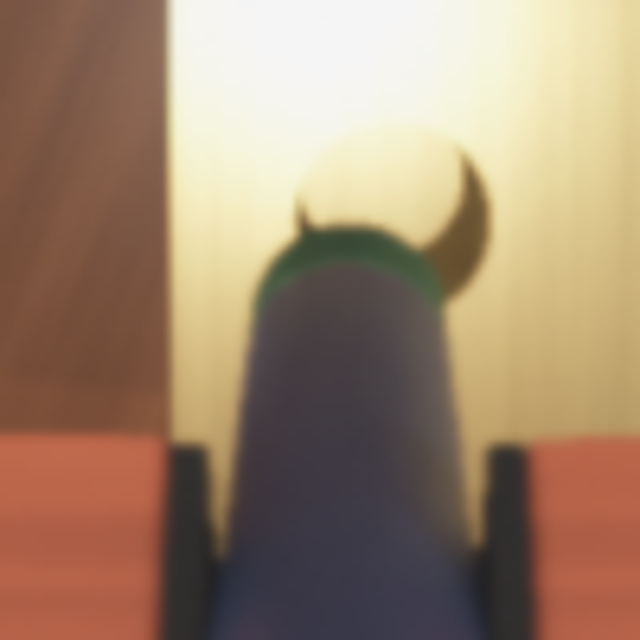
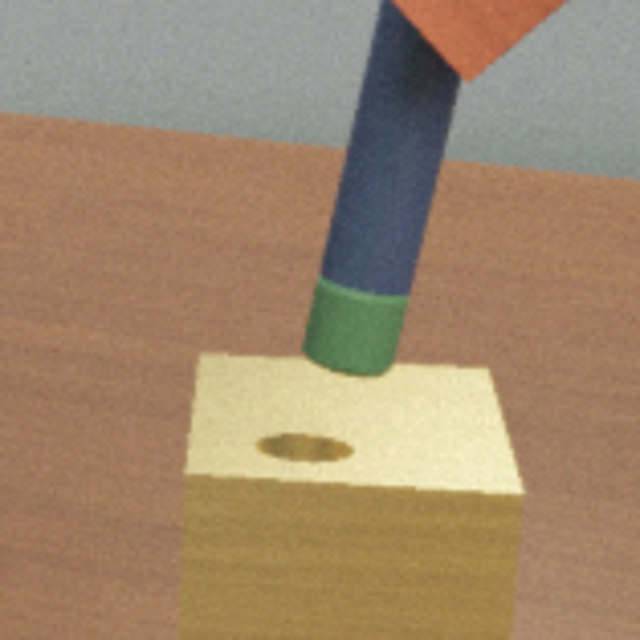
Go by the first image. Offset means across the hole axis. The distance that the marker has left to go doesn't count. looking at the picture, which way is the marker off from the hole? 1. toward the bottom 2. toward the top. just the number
1

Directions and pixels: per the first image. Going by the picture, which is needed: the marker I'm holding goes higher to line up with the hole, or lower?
higher

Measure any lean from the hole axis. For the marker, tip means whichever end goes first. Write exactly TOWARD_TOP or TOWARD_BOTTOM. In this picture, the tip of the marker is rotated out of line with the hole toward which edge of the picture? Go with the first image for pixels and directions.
TOWARD_TOP

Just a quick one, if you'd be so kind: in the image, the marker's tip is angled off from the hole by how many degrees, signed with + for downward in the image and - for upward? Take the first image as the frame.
-9°

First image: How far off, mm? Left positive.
3.0 mm

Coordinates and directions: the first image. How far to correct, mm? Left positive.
-3.0 mm

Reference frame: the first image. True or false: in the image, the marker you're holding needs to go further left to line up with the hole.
False
